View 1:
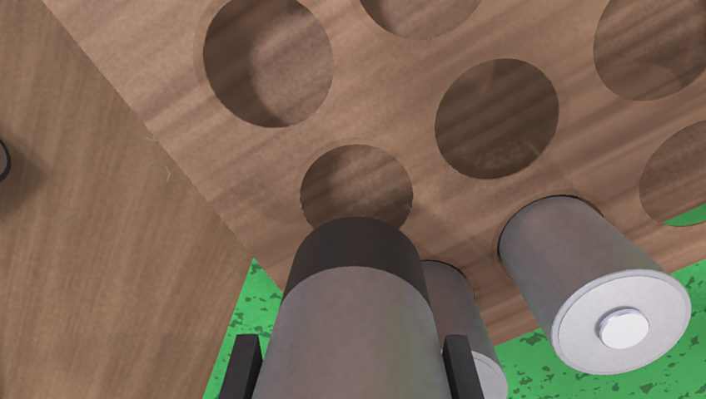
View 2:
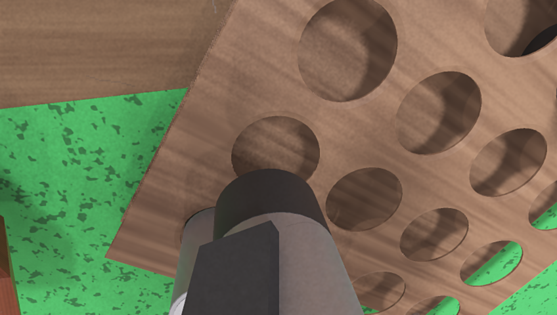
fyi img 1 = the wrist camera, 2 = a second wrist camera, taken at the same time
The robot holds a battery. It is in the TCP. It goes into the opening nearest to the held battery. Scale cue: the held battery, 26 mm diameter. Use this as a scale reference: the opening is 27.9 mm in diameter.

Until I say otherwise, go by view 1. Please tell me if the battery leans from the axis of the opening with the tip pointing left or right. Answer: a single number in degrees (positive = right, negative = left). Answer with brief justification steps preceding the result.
Tip at (357, 273)
20 mm back along its center line: (354, 344)
If it were straight, that would be at (358, 346)
The difference has a component of 3.5 px left
At about 6.34 px/mm, that's 3.5 / 6.34 = 0.6 mm
Its rear end leans asin(0.6 / 20) = 2° that way, so its tip points right
Answer: 2
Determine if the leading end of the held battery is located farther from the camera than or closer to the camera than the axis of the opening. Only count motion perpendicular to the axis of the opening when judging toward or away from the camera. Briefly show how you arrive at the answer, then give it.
View 1: tip at (357, 273), opening at (356, 200)
View 2: tip at (266, 212), opening at (276, 158)
Let g be the gap along the axis, d the offset away from view 1's camera, and s the offset to the right in view 1
s ≈ -0.1 mm
In view 1 it looks 14.8 mm out along the axis: 0.42 g + 0.91 d = 14.8
In view 2 it looks -5.6 mm across the axis (right is positive): -0.96 d + 0.27 s = -5.6
Solving: g = 22.7 mm, d = 5.8 mm
Answer: farther
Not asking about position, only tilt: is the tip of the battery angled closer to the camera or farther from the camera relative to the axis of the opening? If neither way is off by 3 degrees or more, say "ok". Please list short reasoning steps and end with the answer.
If it were straight, the battery would be seen about 35° from end-on
It's seen about 33° from end-on
Its rear end leans 35 - 33 = 2° closer to the camera, so its tip points farther from the camera
Answer: ok
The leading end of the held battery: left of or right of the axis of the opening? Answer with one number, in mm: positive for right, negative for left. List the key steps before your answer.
Tip at (357, 273), opening at (356, 200)
Gap along the axis ≈ 22.8 mm
Pushed straight in, it lands at (356, 221)
Its miss has a component of 0.5 px left
Scale that way ≈ 4.05 px/mm
Offset = 0.5 / 4.05 = 0.1 mm
Answer: -0.1
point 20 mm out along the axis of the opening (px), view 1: (357, 241)
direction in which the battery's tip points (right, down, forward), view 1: [0.03, -0.41, 0.91]
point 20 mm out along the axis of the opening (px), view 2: (285, 196)
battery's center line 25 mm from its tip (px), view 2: (279, 292)
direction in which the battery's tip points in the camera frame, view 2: [-0.13, -0.46, 0.88]
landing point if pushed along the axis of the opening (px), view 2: (259, 167)
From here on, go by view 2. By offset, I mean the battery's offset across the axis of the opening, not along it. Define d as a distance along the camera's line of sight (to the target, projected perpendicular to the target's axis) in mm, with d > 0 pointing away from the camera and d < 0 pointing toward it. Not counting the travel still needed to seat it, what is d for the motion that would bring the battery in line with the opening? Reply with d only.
-1.8
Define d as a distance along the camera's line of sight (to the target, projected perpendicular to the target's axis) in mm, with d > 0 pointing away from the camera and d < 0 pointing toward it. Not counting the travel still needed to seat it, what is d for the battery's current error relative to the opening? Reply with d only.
1.8
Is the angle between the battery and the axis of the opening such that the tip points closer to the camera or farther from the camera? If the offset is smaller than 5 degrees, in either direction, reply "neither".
neither
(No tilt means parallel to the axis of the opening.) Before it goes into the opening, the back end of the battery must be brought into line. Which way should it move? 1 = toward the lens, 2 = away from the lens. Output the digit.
2
